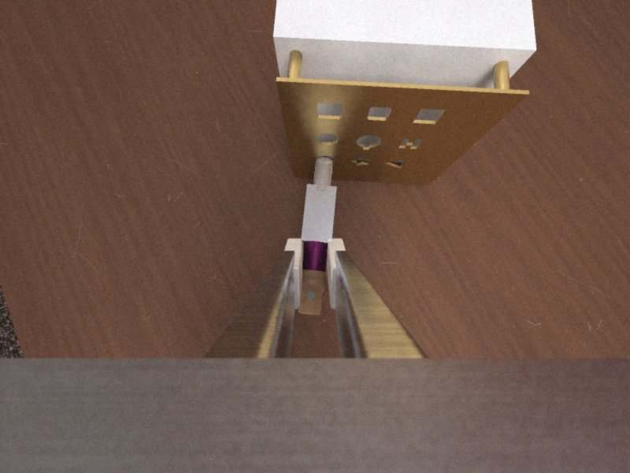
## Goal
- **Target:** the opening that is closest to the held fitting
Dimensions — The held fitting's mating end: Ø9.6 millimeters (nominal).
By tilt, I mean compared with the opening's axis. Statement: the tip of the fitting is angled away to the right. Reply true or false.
true

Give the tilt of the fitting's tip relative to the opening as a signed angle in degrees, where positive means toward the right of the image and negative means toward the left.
+2°
